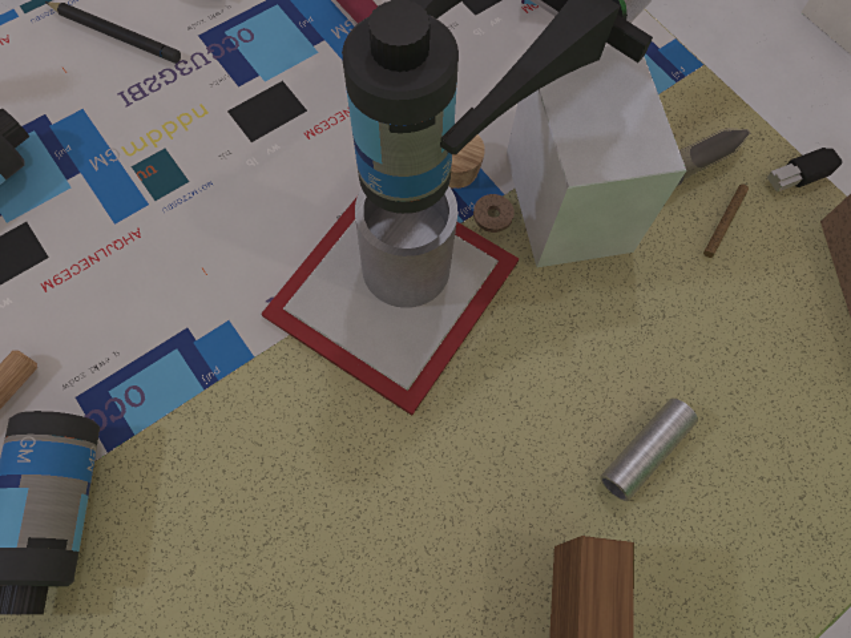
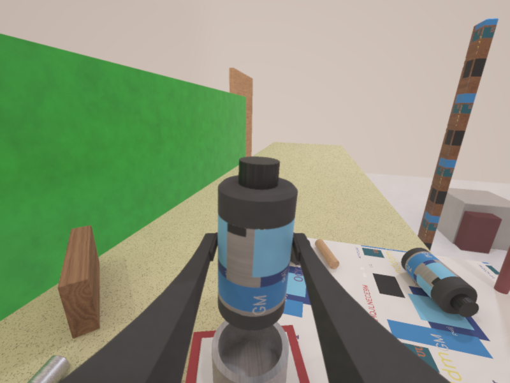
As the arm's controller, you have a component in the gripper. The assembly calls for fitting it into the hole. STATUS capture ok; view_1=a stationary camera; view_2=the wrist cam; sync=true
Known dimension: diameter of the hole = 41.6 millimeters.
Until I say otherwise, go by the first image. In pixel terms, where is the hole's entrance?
(406,210)
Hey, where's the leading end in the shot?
(404,176)
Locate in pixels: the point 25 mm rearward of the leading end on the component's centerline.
(403,141)
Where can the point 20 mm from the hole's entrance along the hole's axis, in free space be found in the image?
(406,187)
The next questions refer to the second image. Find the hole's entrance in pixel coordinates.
(250,342)
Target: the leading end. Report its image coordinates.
(251,303)
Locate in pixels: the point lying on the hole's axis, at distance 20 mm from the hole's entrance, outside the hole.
(250,318)
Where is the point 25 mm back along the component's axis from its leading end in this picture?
(253,269)
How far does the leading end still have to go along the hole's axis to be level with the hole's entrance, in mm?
30.7 mm
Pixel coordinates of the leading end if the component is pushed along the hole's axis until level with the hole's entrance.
(250,340)
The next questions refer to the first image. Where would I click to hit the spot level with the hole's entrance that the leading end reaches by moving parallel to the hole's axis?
(404,211)
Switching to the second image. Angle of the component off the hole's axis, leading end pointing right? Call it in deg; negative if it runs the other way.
-2
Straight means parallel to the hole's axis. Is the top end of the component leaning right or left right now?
Right
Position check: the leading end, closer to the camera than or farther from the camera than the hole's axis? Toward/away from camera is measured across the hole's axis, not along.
Farther
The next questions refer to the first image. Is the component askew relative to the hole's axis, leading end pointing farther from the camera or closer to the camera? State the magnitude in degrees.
1° closer
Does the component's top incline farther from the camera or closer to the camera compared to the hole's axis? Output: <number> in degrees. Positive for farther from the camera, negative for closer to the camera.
1
